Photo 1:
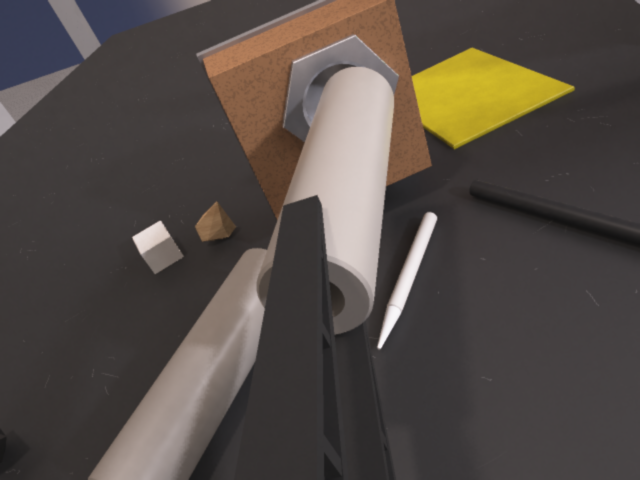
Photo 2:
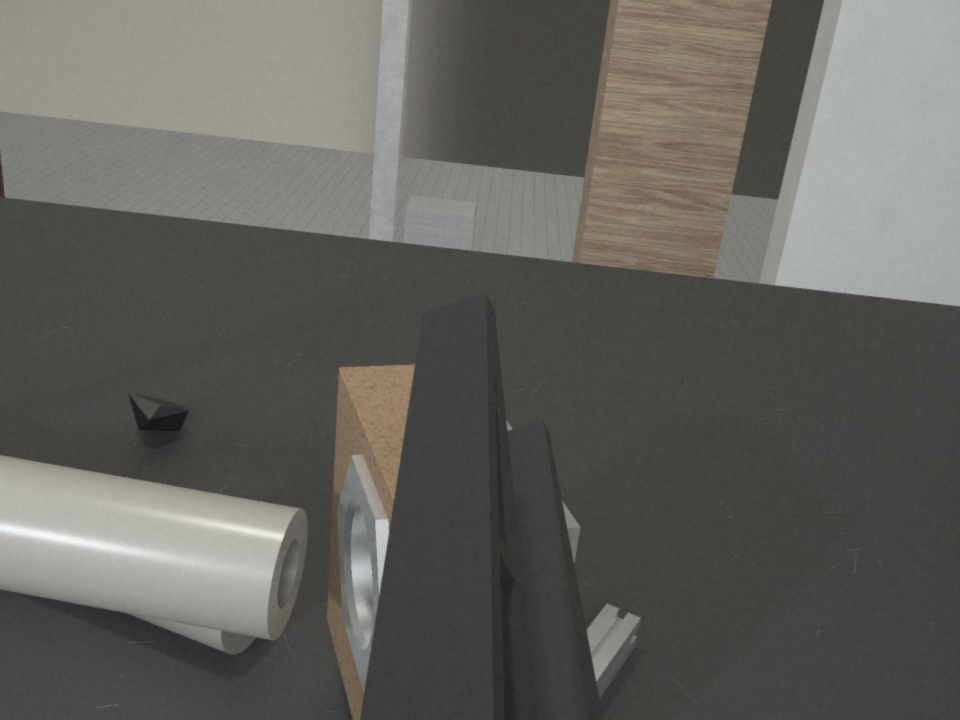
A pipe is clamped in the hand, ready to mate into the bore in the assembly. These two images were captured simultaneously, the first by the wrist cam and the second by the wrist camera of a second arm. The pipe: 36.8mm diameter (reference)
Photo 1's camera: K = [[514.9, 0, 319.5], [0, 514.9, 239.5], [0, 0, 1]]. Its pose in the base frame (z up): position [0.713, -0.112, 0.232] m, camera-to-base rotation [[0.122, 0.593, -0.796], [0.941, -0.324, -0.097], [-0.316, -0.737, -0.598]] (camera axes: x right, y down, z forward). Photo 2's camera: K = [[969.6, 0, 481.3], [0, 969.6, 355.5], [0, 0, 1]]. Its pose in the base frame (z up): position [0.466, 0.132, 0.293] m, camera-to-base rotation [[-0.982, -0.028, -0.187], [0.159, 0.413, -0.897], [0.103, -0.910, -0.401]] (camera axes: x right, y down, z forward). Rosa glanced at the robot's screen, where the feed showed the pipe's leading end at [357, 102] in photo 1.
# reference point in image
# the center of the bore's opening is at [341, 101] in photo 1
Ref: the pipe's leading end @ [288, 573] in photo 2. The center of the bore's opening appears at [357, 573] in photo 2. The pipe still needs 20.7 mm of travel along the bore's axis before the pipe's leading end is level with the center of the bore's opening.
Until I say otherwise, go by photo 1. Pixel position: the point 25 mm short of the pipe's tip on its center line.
[352, 125]
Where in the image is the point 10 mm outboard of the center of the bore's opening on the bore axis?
[347, 107]
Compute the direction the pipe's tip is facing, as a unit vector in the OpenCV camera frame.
[0.15, -0.65, 0.75]
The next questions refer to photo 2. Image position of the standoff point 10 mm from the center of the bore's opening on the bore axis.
[323, 576]
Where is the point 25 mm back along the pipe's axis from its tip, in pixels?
[203, 558]
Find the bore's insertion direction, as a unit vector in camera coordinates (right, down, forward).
[0.95, -0.03, 0.32]
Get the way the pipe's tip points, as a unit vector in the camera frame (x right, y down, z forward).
[0.98, 0.16, -0.07]
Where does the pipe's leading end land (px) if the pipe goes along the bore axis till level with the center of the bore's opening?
[360, 566]
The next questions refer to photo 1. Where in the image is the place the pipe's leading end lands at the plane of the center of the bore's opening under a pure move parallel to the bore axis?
[345, 89]
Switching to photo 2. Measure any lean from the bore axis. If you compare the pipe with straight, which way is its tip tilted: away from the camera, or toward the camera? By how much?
Toward the camera, 20 degrees
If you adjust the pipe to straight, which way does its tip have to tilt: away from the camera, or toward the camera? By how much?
Away from the camera, 20 degrees
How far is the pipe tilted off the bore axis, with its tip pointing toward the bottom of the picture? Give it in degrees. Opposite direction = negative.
16
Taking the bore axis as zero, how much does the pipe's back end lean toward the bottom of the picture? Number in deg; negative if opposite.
-16
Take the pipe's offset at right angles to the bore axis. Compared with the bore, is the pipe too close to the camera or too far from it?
Too close
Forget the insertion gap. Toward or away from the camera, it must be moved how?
Away from the camera
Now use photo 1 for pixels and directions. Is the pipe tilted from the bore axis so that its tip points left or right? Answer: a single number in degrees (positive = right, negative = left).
24
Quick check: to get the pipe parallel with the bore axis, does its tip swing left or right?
left
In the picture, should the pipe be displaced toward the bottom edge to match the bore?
Yes
